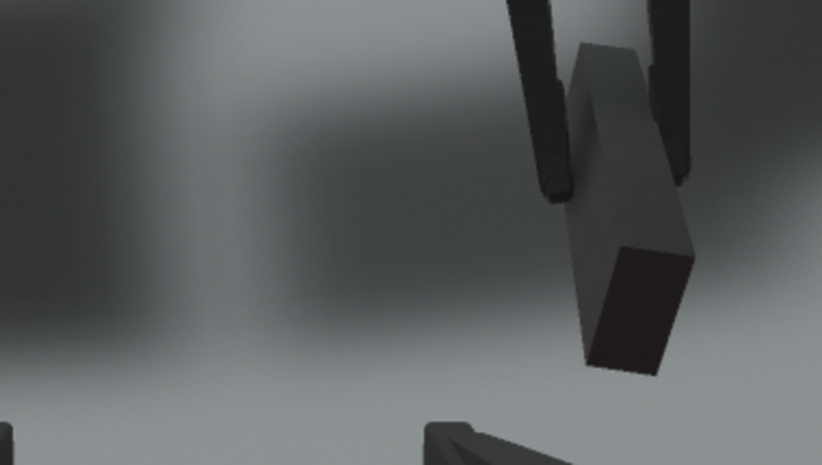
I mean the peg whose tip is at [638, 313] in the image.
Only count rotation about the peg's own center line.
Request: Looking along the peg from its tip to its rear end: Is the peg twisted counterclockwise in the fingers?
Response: No
